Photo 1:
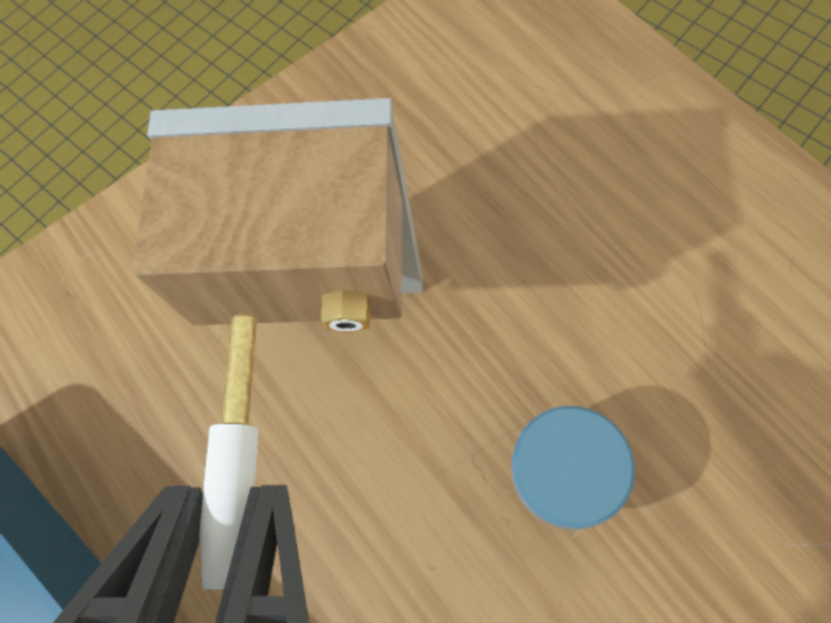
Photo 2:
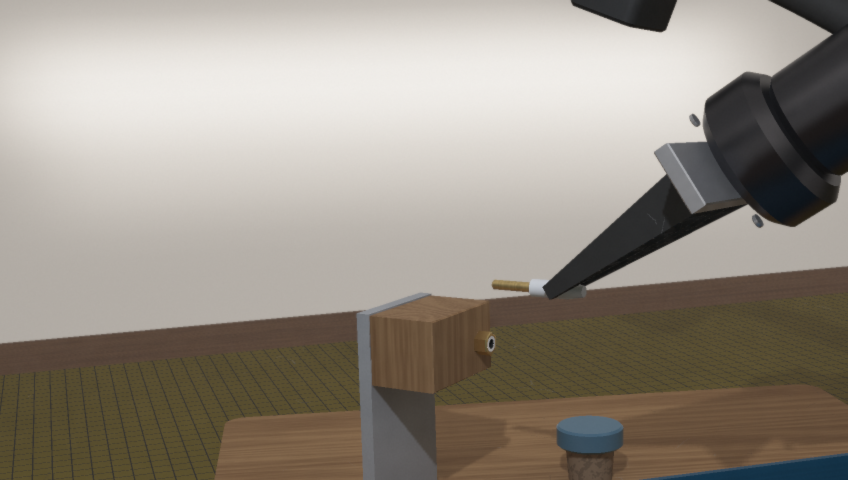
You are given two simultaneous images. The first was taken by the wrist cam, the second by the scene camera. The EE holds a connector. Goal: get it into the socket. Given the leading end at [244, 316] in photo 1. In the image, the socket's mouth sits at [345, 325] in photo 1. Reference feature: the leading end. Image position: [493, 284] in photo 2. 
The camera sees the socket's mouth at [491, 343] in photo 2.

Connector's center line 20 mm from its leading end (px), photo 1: [233, 442]
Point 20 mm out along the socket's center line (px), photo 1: [342, 424]
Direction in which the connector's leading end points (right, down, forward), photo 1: [-0.01, -0.93, 0.36]
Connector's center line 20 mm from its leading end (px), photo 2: [537, 287]
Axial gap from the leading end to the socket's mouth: 7.9 mm
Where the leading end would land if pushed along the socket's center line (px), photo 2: [476, 283]
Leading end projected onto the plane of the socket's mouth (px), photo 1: [248, 271]
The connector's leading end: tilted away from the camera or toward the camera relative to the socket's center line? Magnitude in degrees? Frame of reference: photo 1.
0°
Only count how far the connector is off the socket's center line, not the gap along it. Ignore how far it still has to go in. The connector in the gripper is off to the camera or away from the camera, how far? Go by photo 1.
To the camera, 24.2 mm.
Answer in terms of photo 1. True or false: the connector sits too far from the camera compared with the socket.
False
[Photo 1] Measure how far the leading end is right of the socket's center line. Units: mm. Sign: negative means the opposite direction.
-17.8
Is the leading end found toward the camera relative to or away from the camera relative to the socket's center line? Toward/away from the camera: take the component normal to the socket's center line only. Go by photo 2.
Toward
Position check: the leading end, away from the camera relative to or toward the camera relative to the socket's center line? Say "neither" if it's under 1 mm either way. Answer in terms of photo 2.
Toward
